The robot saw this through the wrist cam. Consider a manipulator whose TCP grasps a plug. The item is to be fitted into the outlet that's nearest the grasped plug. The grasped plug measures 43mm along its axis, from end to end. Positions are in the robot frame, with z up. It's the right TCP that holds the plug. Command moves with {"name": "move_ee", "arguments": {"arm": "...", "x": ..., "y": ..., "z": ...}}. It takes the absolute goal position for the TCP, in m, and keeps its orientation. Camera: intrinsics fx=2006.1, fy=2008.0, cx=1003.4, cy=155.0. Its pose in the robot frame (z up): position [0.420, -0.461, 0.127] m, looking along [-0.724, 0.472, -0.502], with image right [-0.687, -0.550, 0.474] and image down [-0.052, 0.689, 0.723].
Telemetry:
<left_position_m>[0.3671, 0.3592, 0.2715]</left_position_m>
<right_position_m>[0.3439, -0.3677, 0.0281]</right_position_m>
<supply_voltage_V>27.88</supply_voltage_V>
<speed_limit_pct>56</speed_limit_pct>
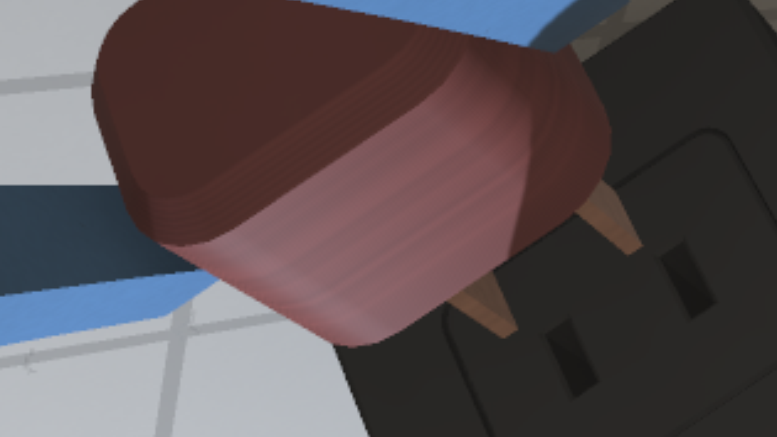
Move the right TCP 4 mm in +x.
{"name": "move_ee", "arguments": {"arm": "right", "x": 0.3479, "y": -0.3677, "z": 0.0281}}
